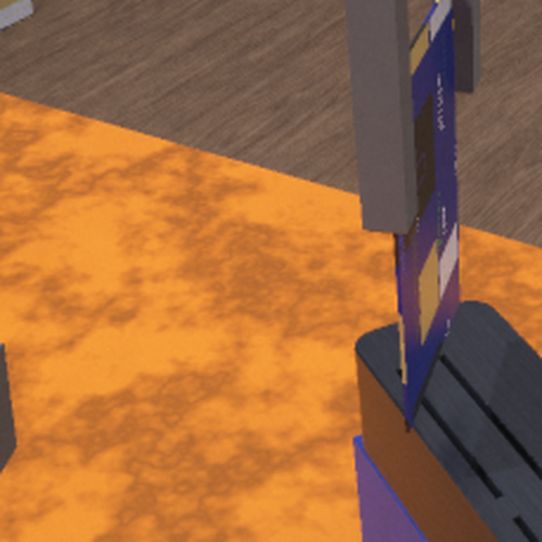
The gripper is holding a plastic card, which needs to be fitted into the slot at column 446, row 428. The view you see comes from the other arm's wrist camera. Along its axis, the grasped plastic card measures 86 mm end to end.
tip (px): (435,362)
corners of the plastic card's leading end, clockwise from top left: (456,302), (459,302), (411,429), (407,429)
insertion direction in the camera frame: [0.04, 0.80, 0.59]
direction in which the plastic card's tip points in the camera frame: [0.04, 0.80, 0.59]
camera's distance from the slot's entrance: 32.2 cm
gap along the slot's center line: 17 mm
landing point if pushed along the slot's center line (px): (437,416)

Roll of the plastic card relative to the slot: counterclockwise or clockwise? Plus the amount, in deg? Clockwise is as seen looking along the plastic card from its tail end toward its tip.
40.0 degrees clockwise

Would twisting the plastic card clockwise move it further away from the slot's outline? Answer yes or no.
Yes

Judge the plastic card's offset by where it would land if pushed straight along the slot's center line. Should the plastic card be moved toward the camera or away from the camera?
toward the camera

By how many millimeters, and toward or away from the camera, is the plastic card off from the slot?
5 mm away from the camera.

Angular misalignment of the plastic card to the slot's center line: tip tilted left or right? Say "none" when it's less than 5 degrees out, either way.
none
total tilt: 0.0 degrees
